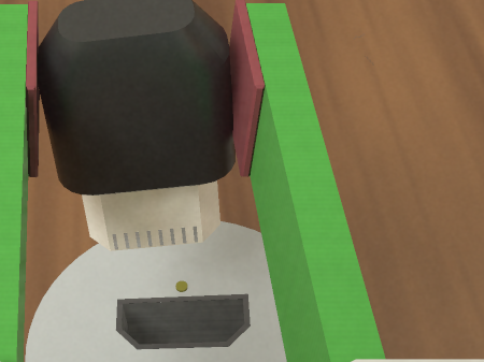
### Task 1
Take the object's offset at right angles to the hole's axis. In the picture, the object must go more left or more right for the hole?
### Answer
More right
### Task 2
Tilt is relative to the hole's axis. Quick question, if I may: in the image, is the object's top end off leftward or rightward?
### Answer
It is off 2° rightward.
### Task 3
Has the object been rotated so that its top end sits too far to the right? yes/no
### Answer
yes
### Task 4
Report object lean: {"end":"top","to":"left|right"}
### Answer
{"end":"top","to":"right"}
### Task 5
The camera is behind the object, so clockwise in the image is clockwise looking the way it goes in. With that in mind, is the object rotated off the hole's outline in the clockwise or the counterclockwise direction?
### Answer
It's rotated off in the counterclockwise direction.
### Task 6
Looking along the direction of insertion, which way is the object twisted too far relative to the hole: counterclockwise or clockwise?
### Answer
counterclockwise
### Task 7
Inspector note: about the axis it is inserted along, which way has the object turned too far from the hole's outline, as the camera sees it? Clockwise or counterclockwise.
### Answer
counterclockwise
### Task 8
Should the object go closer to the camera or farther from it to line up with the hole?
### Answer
Closer
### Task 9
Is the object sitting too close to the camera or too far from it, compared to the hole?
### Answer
Too far
